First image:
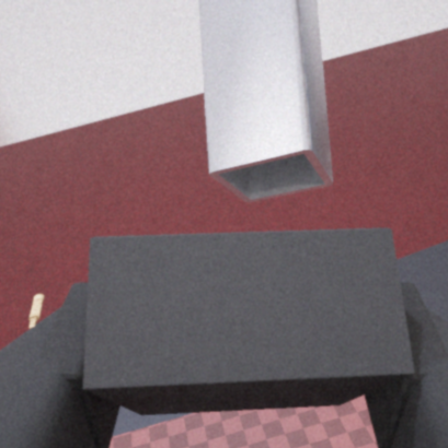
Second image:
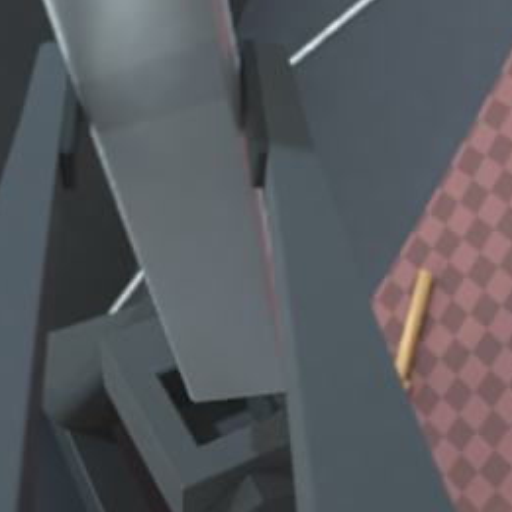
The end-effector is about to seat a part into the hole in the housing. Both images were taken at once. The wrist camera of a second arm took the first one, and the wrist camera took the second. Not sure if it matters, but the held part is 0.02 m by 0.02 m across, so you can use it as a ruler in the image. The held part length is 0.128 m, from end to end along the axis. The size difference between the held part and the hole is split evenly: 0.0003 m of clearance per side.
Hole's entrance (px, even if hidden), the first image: x=259, y=276
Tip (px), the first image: x=274, y=179
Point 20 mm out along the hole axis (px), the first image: x=253, y=181
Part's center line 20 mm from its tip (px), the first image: x=267, y=84
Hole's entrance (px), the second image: x=219, y=391
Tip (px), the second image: x=237, y=353
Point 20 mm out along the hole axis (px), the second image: x=224, y=342
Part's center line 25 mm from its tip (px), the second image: x=220, y=287
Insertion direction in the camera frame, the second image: [-0.01, 0.79, 0.62]
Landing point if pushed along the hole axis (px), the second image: x=232, y=404
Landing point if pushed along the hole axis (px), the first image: x=282, y=276
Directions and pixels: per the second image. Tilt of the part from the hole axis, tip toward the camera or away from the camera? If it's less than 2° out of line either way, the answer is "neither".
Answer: Away
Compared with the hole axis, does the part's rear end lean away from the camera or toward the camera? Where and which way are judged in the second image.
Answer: Toward
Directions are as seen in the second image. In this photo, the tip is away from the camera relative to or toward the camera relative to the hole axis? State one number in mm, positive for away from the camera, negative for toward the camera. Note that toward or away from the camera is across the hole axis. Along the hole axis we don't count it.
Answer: -3.1
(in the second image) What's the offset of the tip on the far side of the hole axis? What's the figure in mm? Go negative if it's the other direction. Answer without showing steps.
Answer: -3.1
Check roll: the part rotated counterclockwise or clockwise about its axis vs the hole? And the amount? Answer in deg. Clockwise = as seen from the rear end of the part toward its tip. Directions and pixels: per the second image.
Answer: 25.5° clockwise
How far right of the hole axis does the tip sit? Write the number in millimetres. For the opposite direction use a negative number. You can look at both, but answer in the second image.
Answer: 3.0
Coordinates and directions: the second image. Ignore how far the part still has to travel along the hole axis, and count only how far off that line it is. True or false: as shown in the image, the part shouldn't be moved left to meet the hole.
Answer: False
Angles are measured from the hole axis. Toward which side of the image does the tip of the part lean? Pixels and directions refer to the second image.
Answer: Right
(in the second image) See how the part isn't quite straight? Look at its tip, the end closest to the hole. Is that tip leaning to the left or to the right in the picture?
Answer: Right
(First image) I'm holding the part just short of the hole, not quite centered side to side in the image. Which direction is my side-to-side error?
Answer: Rightward.
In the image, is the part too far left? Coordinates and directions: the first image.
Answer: No
